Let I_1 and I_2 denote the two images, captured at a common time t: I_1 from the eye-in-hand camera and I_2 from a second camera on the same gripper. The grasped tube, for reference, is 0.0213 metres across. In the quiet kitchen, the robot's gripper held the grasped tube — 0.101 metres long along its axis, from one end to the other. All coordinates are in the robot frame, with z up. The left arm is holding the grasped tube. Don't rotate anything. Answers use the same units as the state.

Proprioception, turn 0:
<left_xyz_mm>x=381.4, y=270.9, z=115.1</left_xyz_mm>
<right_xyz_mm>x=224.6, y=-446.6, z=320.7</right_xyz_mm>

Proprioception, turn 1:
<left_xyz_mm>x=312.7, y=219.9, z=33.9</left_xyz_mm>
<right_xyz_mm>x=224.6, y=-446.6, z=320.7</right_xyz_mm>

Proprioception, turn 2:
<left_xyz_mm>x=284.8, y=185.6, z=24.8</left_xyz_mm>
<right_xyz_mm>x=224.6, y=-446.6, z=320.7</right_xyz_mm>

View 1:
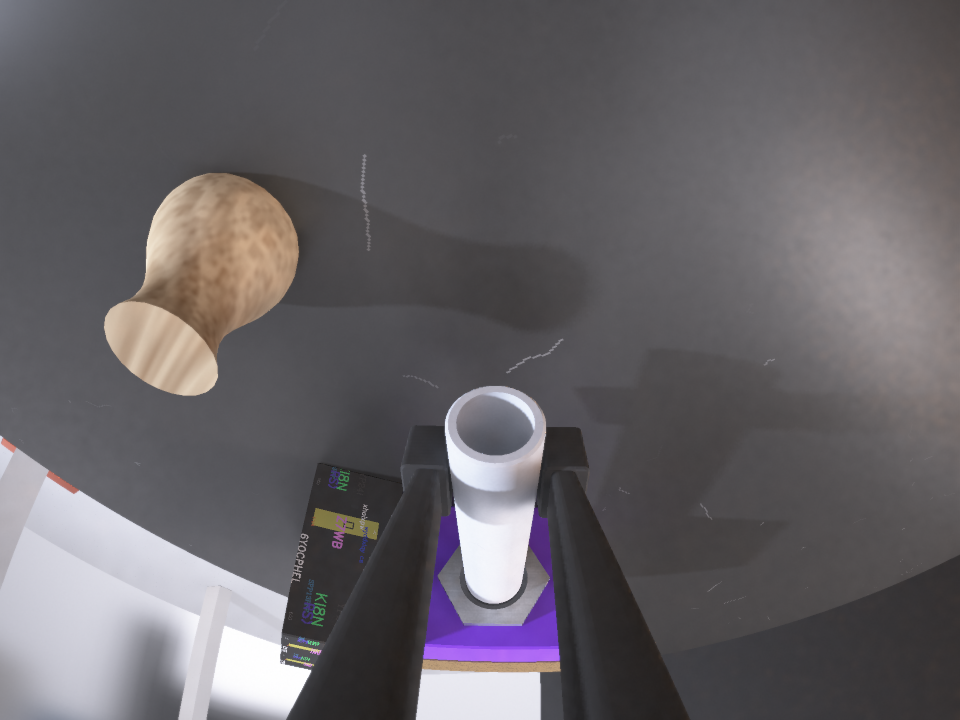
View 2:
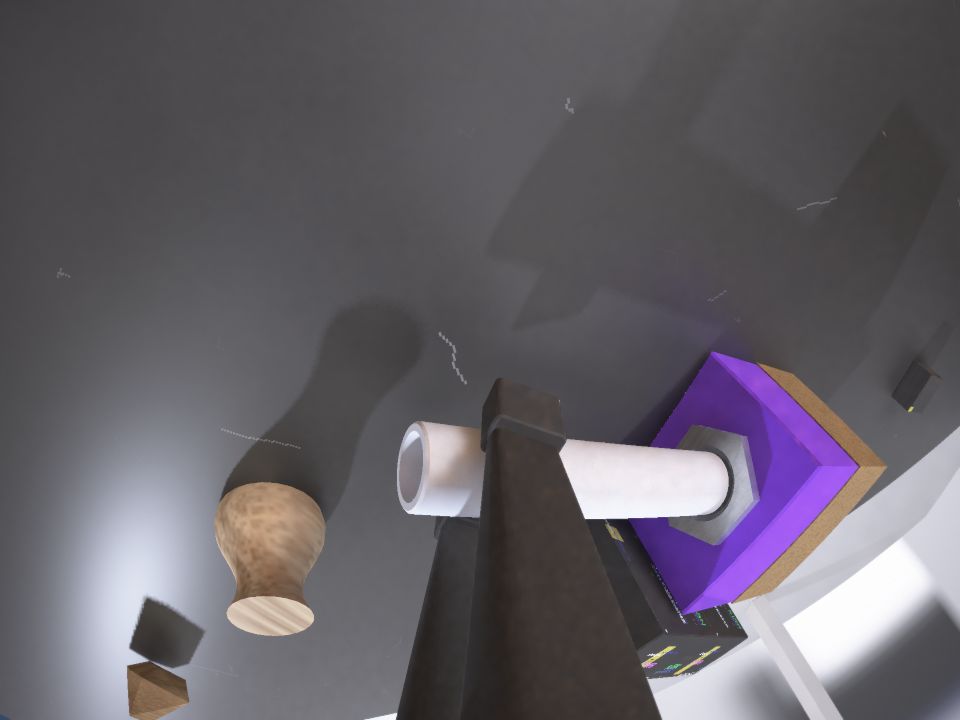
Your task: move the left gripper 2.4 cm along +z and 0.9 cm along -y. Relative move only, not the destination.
x=0.0, y=-9.0, z=24.0
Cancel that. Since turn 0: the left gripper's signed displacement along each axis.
x=-96.6, y=-85.3, z=-90.3
